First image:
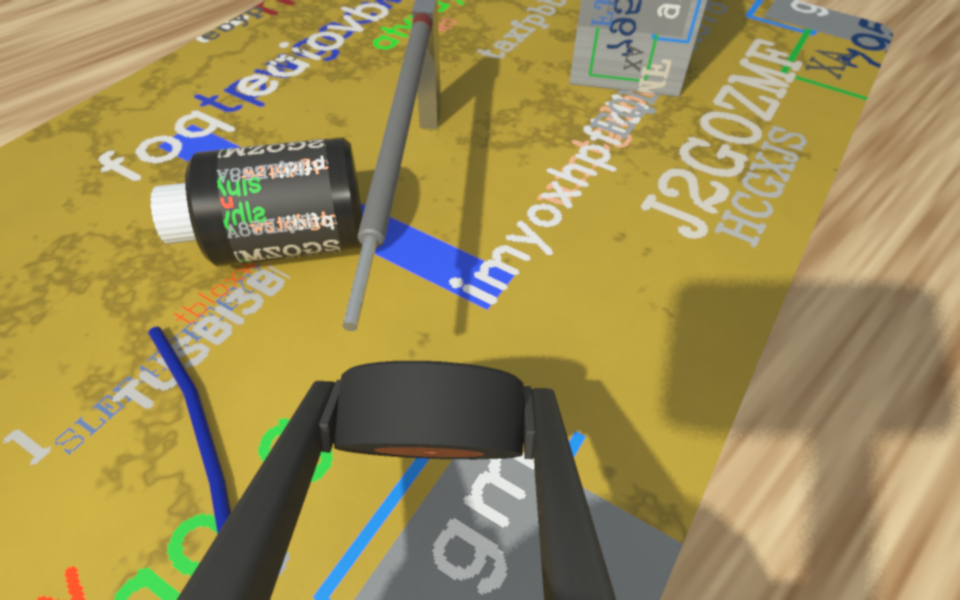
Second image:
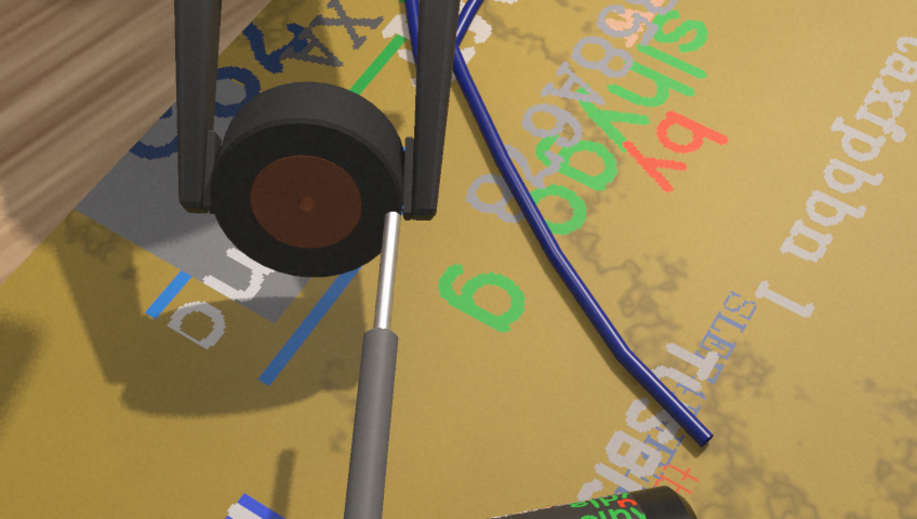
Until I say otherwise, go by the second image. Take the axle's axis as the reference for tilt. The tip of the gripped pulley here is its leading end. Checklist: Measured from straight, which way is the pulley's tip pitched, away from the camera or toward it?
The tip is pitched 22° toward the camera.
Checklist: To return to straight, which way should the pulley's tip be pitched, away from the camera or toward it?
The tip should be pitched 22° away from the camera.
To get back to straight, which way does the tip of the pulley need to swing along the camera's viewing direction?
Away from the camera
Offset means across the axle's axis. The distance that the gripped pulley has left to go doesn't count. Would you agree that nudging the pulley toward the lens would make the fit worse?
No
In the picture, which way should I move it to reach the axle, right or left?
right
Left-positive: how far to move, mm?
-17.8 mm
